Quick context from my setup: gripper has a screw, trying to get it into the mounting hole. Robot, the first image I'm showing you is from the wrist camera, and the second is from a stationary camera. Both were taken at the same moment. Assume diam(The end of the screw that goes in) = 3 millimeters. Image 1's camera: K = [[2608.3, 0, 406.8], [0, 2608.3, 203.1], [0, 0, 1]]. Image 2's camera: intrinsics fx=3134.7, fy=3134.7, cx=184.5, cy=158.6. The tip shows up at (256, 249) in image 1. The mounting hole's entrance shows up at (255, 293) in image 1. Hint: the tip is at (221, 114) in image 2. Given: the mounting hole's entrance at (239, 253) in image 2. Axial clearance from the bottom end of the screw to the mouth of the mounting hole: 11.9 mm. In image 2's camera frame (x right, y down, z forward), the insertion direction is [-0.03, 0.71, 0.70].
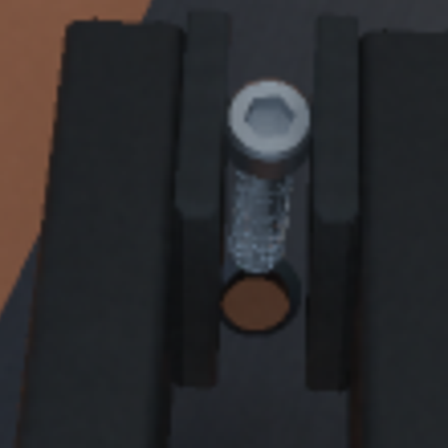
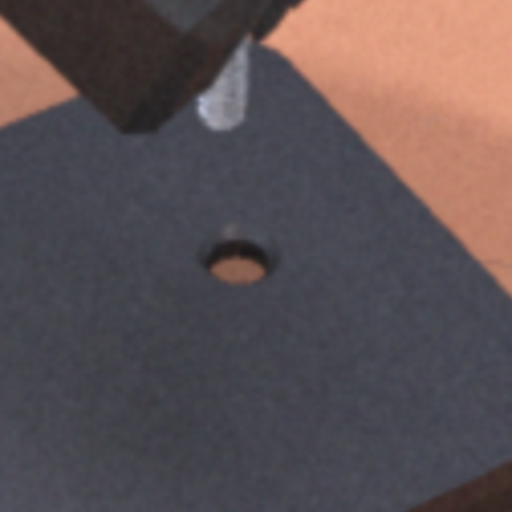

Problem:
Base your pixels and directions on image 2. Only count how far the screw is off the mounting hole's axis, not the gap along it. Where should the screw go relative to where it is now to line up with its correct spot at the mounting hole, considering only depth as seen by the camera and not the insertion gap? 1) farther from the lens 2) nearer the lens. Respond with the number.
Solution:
2
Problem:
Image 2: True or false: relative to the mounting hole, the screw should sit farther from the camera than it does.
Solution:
False
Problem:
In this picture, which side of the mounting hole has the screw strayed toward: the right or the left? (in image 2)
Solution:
It has strayed toward the left.
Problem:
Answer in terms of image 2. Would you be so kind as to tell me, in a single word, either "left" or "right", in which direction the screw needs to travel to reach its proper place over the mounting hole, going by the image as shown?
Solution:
right
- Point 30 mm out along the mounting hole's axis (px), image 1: (261, 72)
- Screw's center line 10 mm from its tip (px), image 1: (264, 171)
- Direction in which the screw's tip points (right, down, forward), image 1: [-0.09, 0.43, 0.90]
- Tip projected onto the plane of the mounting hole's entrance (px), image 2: (214, 239)
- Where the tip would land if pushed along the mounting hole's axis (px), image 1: (254, 325)
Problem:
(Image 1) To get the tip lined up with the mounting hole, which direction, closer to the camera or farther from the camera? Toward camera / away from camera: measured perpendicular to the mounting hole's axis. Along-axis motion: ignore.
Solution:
Farther
